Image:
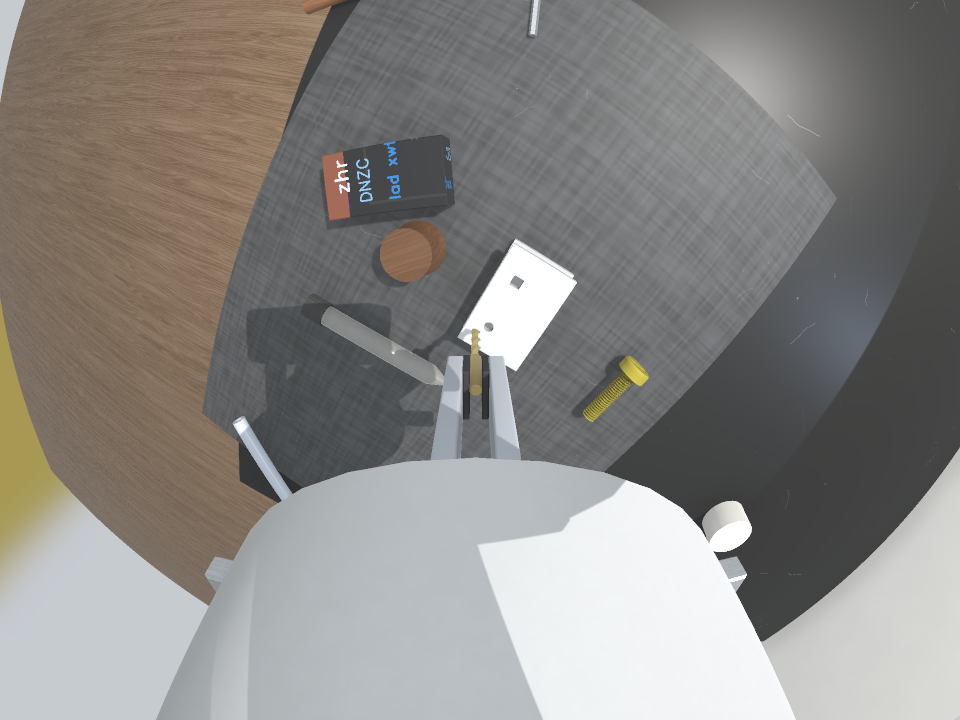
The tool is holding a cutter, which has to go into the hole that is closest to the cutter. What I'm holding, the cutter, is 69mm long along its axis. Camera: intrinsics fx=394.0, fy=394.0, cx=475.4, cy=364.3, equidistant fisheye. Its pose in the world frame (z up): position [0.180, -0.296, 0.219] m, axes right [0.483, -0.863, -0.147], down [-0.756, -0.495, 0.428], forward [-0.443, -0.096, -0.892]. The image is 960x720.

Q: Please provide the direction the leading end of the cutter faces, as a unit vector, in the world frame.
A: [-0.11, 0.11, -0.99]

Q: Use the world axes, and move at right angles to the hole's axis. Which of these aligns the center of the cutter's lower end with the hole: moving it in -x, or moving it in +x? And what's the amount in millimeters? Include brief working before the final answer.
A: Move right ≈ 5.6 mm, along [0.17, -0.98, 0.00]
Move away from the camera ≈ -1.3 mm, along [-0.98, -0.17, 0.00]
x: 5.6 × 0.17 + -1.3 × -0.98 = 2.2 mm
=> +x, 2.2 mm

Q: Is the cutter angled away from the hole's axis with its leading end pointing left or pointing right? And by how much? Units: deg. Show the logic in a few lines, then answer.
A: Leading end at (475, 331)
50 mm back along its center line: (475, 369)
If it were straight, that would be at (457, 374)
The difference has a component of 15.4 px right
At about 2.49 px/mm, that's 15.4 / 2.49 = 6.2 mm
Its rear end leans asin(6.2 / 50) = 7° that way, so its leading end points left
=> Left, 7°

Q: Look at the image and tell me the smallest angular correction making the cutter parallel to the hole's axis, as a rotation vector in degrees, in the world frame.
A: [-6, -6, 0]

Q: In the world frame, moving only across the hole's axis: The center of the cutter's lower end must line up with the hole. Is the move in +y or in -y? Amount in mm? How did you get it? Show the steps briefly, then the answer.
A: Move right ≈ 5.6 mm, along [0.17, -0.98, 0.00]
Move away from the camera ≈ -1.3 mm, along [-0.98, -0.17, 0.00]
y: 5.6 × -0.98 + -1.3 × -0.17 = -5.3 mm
=> -y, 5.3 mm

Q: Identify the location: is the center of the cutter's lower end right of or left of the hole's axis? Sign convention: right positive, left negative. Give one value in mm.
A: -5.6

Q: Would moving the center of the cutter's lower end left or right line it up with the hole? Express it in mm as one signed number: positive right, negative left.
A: 5.6

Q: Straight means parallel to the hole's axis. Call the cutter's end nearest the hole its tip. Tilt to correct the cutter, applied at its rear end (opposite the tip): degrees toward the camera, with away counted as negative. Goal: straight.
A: -5°

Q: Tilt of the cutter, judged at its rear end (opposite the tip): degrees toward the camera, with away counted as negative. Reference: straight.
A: 5°

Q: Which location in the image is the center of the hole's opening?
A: (488, 327)

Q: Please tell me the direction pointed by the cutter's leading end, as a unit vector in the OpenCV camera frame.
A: [0.00, -0.39, 0.92]

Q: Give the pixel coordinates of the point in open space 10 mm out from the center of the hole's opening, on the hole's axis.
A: (486, 333)

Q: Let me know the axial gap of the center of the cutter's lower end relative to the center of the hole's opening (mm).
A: 8.4 mm

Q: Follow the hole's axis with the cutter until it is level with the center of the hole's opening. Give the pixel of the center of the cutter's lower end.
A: (478, 325)
